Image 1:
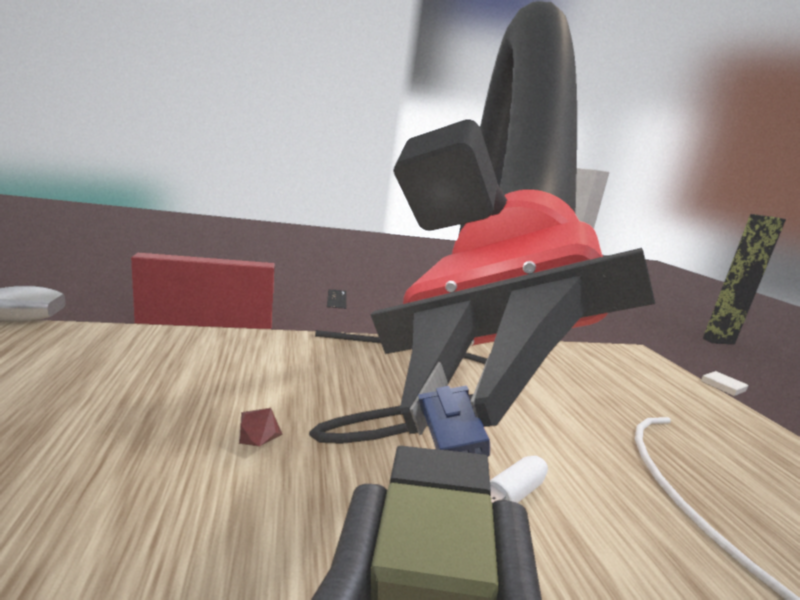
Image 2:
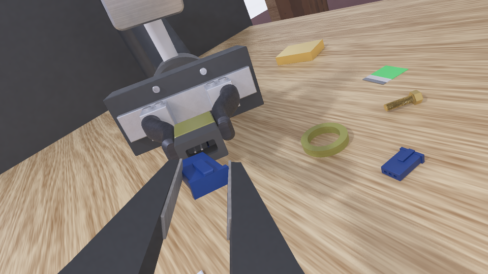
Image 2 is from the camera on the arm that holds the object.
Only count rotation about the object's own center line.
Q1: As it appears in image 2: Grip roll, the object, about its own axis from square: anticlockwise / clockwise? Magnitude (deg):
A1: 17.7° anticlockwise
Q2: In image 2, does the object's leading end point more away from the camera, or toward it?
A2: Away
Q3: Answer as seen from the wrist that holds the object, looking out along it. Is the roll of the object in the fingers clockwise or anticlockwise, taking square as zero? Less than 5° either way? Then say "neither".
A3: Anticlockwise
